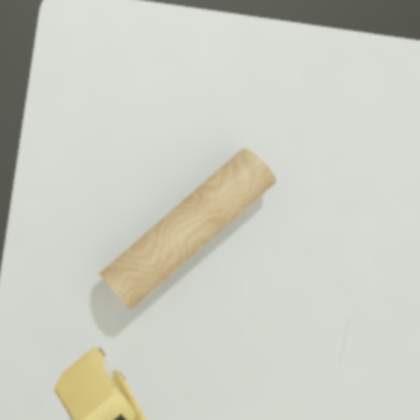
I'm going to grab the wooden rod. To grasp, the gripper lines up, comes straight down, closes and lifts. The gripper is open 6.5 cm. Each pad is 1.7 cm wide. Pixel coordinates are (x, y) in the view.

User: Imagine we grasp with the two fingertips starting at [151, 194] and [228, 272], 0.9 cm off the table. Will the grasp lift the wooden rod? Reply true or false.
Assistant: true
